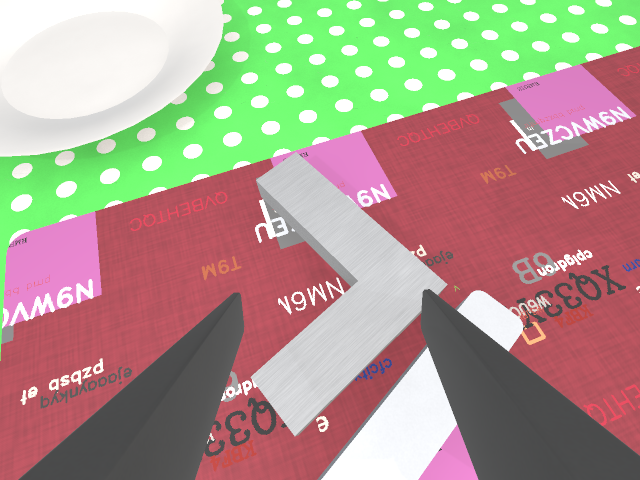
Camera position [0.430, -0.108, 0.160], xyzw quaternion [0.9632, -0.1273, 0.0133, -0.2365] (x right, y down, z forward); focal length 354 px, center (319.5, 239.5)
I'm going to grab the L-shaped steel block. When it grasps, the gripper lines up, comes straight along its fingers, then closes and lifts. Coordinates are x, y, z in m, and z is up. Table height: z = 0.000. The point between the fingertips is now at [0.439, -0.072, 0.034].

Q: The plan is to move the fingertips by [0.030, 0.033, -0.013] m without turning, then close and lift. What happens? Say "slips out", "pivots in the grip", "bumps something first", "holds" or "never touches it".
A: never touches it

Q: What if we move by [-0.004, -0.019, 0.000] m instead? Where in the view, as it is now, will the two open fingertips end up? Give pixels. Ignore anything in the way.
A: [238, 368] and [431, 366]

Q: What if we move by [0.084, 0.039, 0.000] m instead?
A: [419, 177] and [571, 173]
